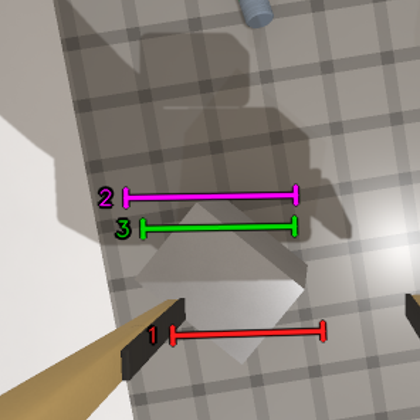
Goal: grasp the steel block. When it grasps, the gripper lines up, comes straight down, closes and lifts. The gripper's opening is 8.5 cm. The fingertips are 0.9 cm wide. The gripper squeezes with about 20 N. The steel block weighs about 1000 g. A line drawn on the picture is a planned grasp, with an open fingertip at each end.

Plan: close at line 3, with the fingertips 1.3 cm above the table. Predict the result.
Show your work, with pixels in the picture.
Open fingertips: (143, 228) and (294, 226)
Way in: clear.
The fingers overlap it by 2.8 cm from their tips.
They meet a corner or a slope.
That's too steep for friction to hold.
Answer: It slips out as the fingers close.
